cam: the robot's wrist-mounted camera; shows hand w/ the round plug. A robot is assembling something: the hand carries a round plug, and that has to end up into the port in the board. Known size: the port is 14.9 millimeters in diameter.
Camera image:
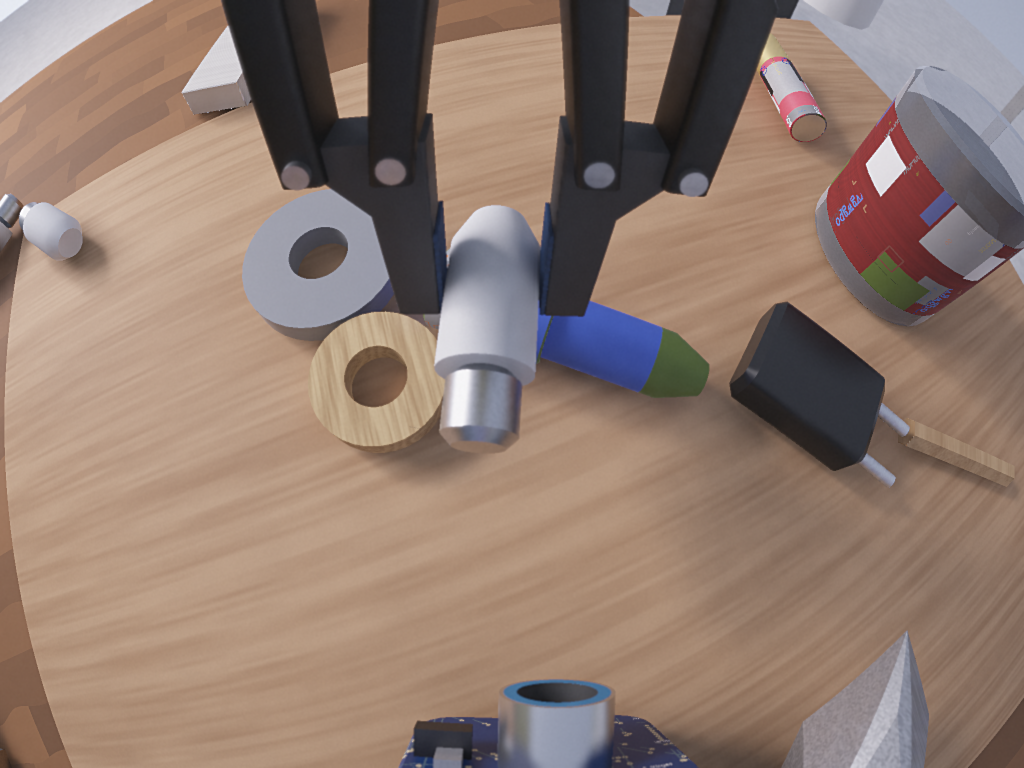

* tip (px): (478, 447)
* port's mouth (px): (557, 692)
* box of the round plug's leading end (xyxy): [450, 440, 506, 453]
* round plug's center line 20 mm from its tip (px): (487, 343)
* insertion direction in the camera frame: [-0.02, 0.94, -0.34]
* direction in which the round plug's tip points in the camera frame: [-0.06, 0.94, -0.34]
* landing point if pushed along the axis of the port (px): (471, 700)
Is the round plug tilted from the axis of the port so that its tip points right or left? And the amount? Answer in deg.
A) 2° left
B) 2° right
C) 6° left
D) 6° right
A
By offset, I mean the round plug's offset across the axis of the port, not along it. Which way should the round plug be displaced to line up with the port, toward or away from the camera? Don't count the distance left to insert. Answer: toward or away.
away
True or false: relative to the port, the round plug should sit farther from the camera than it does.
True
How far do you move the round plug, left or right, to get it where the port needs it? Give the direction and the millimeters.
15.0 mm right
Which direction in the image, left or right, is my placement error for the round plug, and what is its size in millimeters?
Left, 15.0 mm
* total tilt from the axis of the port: 2°
